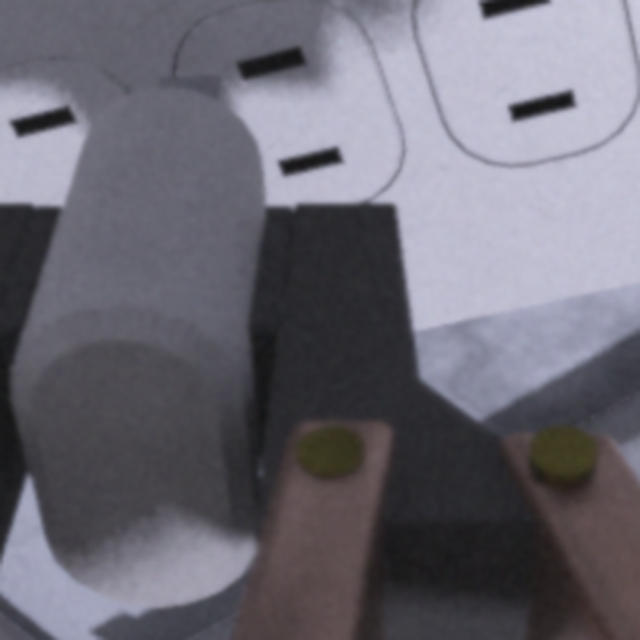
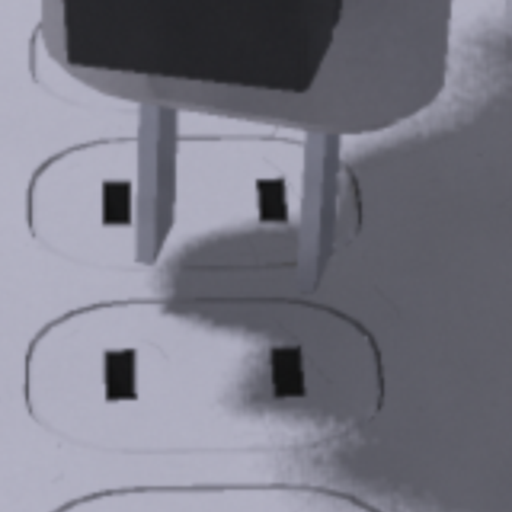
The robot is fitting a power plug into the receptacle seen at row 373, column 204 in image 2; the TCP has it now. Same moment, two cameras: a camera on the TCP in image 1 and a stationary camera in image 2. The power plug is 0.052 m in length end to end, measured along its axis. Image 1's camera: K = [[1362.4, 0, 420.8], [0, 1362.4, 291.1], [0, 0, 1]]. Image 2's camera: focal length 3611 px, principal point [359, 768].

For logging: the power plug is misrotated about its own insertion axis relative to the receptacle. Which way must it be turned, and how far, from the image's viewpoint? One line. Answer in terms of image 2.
counterclockwise 15.8 degrees
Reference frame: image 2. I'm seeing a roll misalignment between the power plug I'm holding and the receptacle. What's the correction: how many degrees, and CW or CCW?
15.8° CCW
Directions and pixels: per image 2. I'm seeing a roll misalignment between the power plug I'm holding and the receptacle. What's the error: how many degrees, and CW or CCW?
15.8° CW
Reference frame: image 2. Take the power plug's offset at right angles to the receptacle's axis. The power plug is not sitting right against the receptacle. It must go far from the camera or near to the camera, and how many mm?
Near to the camera, by 9 mm.
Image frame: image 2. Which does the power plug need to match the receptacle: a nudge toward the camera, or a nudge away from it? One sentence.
It needs a nudge toward the camera.
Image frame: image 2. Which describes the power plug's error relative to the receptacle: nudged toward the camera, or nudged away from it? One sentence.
It's nudged away from the camera.
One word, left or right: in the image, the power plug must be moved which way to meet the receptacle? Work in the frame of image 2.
left
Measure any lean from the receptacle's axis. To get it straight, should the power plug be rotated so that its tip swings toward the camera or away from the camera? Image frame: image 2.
Toward the camera
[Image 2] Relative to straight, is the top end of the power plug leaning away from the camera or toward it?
It leans 3.4 degrees toward the camera.
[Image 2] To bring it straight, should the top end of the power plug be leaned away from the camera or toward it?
Lean it 3.4 degrees away from the camera.
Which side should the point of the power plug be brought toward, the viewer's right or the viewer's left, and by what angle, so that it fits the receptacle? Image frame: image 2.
The viewer's right, 2.4°
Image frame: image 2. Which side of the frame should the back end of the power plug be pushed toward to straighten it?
Left
